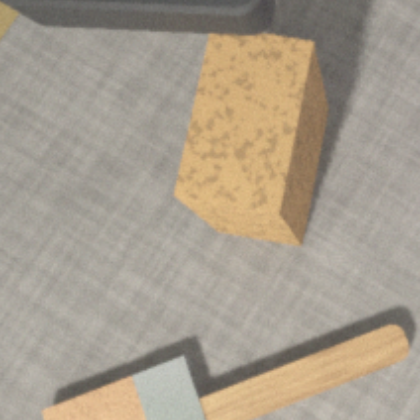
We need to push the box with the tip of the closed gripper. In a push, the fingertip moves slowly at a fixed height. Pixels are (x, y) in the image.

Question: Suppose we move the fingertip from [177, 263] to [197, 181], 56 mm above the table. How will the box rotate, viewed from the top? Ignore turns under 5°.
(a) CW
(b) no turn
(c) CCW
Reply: a
